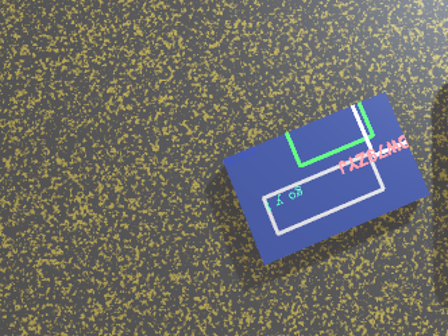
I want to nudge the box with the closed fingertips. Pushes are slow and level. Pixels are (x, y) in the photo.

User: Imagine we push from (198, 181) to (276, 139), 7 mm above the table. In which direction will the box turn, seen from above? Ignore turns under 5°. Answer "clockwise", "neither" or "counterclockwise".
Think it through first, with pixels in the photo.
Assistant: In the photo, it goes mostly right.
The center of mass is at (325, 177).
The push's line passes above the center of mass.
Pushing right, above the center of mass, turns it clockwise.
Answer: clockwise
